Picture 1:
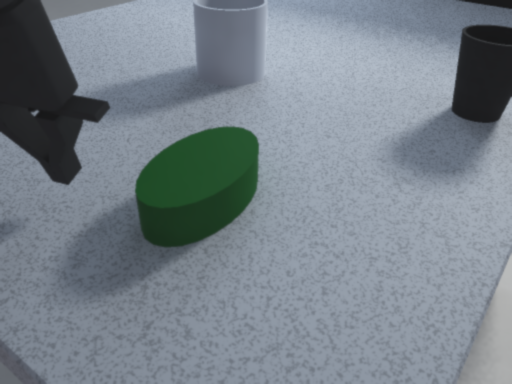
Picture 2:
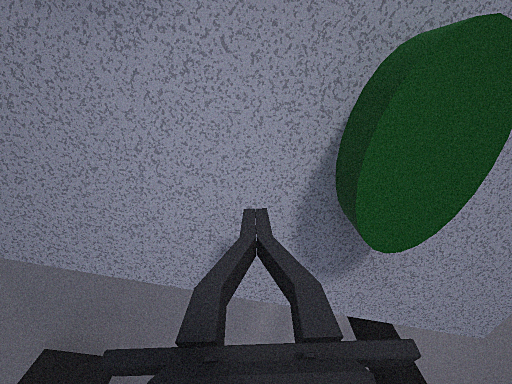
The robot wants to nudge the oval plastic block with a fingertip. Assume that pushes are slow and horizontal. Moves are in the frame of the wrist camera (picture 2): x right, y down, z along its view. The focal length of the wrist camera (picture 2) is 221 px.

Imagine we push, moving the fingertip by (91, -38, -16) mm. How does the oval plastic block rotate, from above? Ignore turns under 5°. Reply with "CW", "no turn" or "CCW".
no turn

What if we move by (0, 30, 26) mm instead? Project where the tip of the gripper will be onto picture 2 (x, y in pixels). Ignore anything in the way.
(255, 253)

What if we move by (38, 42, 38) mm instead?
(302, 265)

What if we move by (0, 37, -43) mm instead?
(255, 313)

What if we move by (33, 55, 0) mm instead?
(308, 305)
